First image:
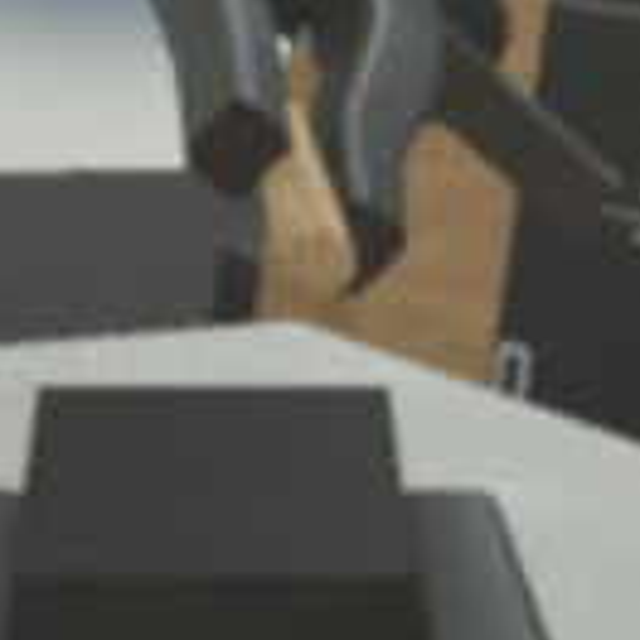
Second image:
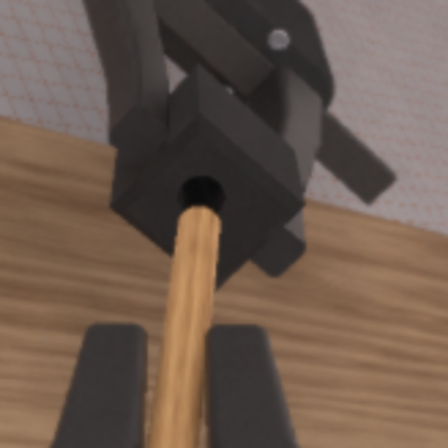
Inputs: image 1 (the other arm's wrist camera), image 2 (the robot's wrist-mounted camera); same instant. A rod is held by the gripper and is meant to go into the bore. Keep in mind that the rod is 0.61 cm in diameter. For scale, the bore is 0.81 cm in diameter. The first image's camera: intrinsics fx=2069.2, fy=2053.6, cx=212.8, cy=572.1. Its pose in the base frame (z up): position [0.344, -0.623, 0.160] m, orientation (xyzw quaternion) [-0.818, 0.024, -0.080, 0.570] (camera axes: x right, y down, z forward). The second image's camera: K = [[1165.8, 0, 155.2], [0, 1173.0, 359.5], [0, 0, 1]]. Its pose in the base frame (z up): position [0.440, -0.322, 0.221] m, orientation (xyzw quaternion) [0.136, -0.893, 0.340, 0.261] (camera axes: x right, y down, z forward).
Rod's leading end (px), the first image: [320, 265]
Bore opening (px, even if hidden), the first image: [248, 494]
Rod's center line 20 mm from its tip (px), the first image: [302, 207]
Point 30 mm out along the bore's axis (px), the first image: [243, 317]
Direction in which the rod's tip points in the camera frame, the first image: [0.04, 0.41, -0.91]
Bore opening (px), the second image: [201, 197]
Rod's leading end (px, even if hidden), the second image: [199, 221]
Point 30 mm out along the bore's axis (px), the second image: [203, 283]
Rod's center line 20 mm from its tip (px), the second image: [189, 306]
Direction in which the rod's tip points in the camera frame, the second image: [0.10, -0.65, 0.75]
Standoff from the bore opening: 27 mm
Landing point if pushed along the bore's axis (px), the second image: [197, 148]
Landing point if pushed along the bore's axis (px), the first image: [336, 423]

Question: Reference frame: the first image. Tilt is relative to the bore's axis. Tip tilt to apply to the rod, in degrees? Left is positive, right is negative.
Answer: +3°

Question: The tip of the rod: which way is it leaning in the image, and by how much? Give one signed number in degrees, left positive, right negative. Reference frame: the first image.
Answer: -3°

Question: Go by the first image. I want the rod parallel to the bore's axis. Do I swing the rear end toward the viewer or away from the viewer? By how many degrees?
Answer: Toward, 9 degrees

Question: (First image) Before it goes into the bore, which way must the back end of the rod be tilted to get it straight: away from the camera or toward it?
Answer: The back end must be tilted 9° toward the camera.

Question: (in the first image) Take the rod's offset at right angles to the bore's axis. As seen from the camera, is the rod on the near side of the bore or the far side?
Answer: near

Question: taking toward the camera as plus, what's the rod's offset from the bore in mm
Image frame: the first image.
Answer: +6 mm
